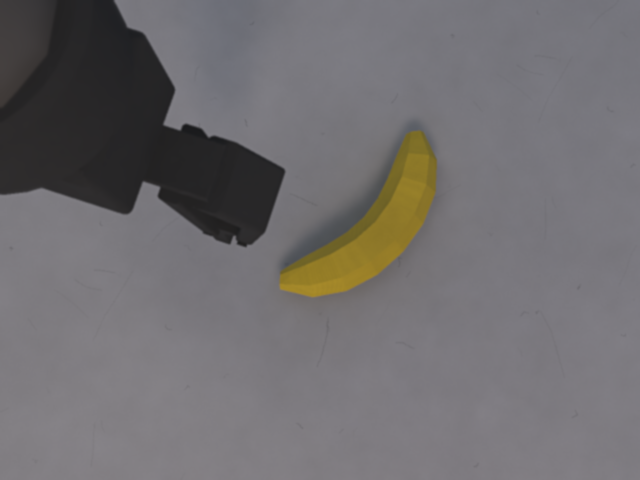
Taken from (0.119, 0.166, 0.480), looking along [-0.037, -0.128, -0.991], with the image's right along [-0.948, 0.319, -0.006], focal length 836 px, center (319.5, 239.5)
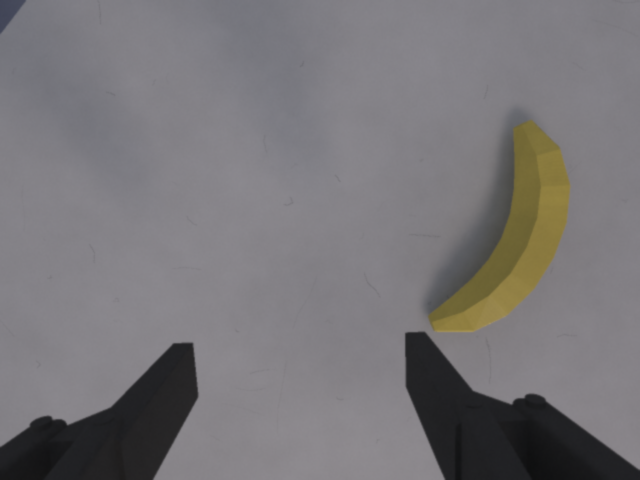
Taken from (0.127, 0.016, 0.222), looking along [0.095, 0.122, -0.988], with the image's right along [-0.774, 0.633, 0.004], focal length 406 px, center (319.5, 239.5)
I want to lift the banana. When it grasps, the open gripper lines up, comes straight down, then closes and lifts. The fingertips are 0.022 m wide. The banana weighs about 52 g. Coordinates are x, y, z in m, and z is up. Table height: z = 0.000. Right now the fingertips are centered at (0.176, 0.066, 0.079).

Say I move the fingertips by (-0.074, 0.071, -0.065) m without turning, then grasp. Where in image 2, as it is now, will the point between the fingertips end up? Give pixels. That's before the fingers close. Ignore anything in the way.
(497, 323)

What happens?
It slips out of the fingers as they lift.

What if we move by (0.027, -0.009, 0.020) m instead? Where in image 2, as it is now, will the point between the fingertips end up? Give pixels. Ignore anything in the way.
(218, 422)

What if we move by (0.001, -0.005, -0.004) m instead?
(291, 351)

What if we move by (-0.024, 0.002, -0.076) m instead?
(342, 278)
